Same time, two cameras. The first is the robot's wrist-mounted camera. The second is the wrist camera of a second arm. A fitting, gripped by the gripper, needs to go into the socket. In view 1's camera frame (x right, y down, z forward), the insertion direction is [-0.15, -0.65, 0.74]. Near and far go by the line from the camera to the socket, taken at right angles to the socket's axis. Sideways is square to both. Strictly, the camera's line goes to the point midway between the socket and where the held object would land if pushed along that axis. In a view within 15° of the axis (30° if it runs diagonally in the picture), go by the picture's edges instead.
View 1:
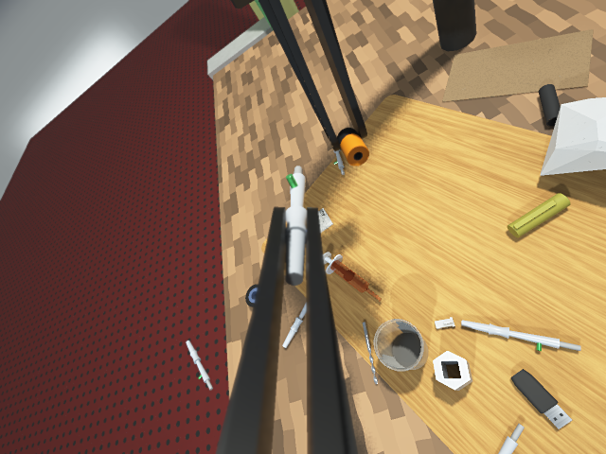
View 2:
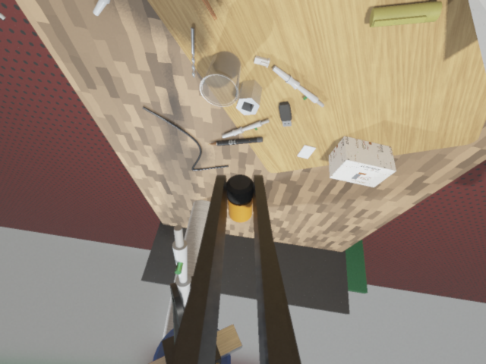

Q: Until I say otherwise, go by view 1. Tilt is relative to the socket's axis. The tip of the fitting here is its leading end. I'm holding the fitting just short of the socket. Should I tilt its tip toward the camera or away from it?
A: Toward the camera.

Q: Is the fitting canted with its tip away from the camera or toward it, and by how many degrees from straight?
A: Tip away from the camera, 10°

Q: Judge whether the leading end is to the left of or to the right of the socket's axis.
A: Left
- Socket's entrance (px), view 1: (358,156)
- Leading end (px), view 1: (298,169)
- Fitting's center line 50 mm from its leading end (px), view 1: (296,220)
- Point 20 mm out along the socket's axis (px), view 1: (369,176)
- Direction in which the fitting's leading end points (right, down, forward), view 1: [0.00, -0.56, 0.83]
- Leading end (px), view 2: (178,227)
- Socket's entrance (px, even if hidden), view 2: (240,213)
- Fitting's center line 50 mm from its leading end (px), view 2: (183,283)
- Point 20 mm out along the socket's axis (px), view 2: (240,233)
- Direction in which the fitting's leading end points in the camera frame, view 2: [0.08, -0.80, -0.59]
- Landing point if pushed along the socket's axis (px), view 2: (177,227)
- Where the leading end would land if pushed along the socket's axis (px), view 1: (298,168)

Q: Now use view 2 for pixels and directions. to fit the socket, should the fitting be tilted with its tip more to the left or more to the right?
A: left
